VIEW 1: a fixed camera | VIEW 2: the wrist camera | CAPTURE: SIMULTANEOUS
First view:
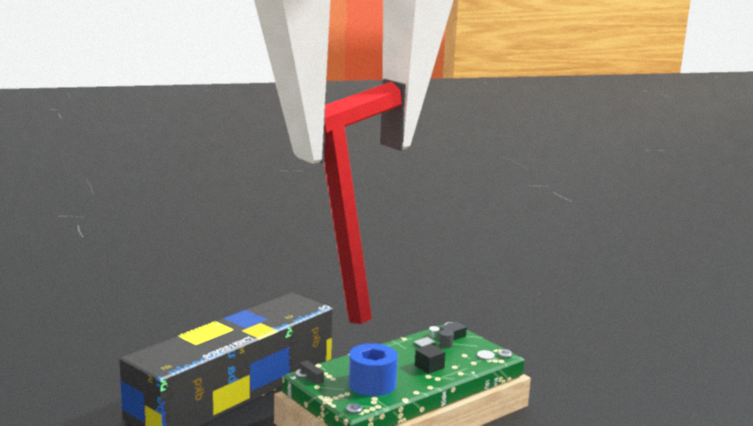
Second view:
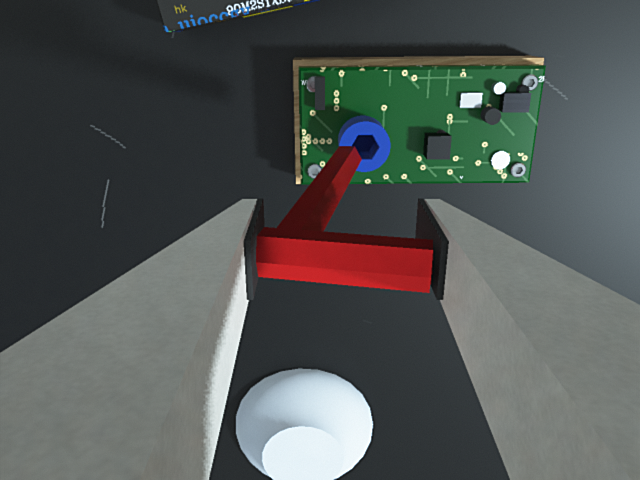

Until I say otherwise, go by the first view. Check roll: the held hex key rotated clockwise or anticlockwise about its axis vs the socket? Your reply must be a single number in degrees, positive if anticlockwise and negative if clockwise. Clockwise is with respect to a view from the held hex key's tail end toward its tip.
0

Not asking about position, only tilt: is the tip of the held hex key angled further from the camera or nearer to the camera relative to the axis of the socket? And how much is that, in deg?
Further, 7 degrees

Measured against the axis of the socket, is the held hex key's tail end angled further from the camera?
No

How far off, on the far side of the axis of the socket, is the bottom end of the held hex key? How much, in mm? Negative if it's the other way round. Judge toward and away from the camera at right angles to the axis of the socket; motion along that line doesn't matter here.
-4.3

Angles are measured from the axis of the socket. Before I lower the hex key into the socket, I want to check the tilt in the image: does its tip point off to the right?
Yes

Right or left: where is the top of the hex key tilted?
left
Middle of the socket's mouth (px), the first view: [373, 354]
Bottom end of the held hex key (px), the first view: [360, 318]
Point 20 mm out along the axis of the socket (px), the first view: [375, 303]
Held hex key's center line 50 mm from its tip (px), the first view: [340, 189]
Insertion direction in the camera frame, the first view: [-0.04, 0.95, 0.31]
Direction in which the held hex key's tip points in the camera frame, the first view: [0.12, 0.90, 0.42]
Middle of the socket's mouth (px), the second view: [364, 147]
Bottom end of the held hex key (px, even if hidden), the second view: [347, 158]
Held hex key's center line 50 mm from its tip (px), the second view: [314, 210]
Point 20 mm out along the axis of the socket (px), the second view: [370, 161]
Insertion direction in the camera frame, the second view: [0.00, -0.37, 0.93]
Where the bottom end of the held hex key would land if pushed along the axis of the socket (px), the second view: [344, 147]
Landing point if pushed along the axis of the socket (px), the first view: [358, 359]
